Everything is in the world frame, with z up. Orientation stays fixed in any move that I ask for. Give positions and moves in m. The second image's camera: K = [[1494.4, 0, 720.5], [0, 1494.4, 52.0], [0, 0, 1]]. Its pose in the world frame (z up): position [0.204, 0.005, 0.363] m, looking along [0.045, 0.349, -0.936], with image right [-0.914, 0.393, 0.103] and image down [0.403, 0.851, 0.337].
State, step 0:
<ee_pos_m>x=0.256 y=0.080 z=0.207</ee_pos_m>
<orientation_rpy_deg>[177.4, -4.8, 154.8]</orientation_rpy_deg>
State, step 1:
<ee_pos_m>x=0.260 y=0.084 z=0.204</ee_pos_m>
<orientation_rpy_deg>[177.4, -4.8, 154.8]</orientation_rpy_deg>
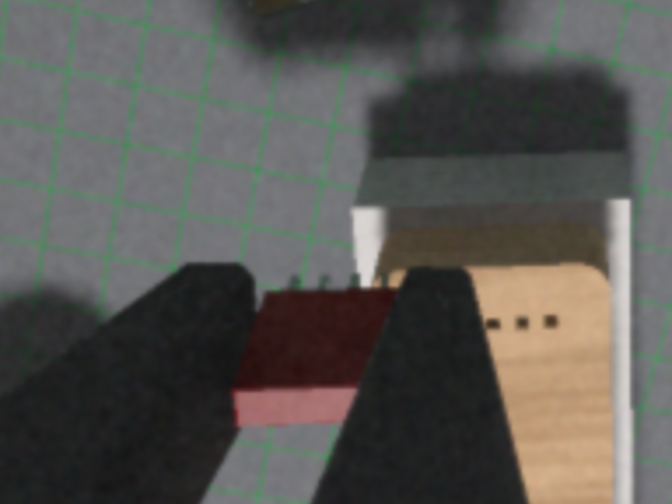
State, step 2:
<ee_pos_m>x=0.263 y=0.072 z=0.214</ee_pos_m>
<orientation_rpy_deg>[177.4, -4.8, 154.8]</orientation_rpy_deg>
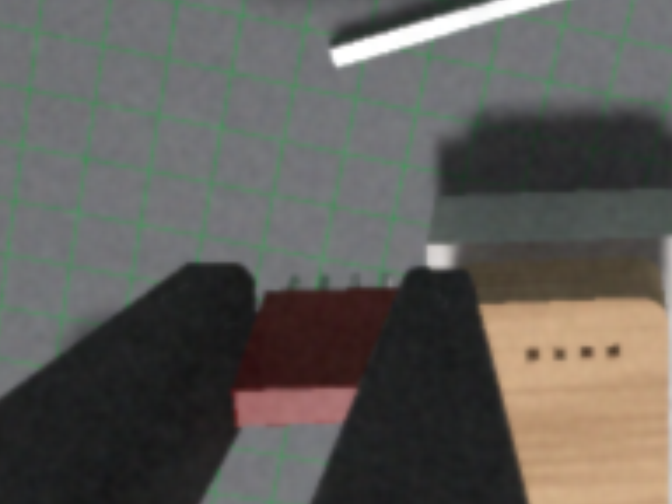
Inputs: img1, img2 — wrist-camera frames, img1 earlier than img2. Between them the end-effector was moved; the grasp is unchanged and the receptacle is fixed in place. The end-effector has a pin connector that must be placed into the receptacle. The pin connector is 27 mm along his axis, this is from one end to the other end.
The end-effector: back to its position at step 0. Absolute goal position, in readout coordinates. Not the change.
x=0.256 y=0.080 z=0.207
